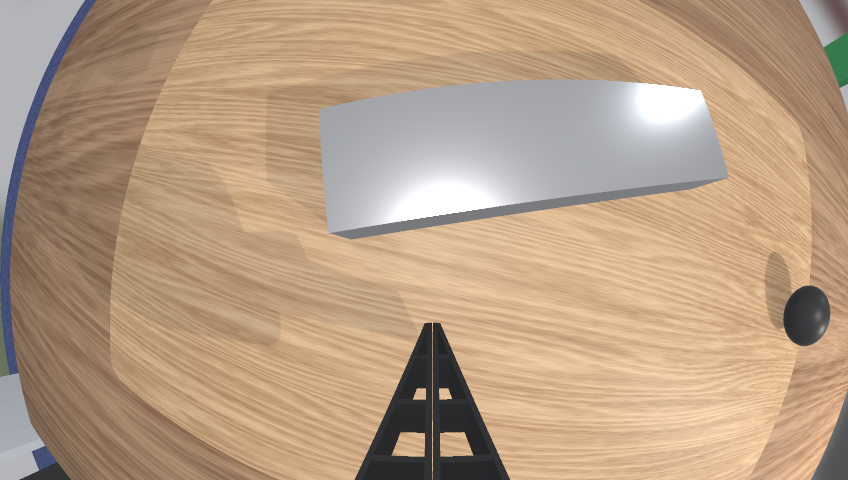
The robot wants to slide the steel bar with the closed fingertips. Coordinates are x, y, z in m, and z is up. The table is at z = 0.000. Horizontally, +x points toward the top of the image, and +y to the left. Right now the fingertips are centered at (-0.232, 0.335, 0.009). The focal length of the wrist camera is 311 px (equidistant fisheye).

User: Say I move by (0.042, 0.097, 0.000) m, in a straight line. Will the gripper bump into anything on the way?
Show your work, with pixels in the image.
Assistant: Path of the gripper's tip: (432, 338) to (210, 226)
Height above the table: 0.009 m to 0.009 m
Nothing is in the way.
Answer: No.
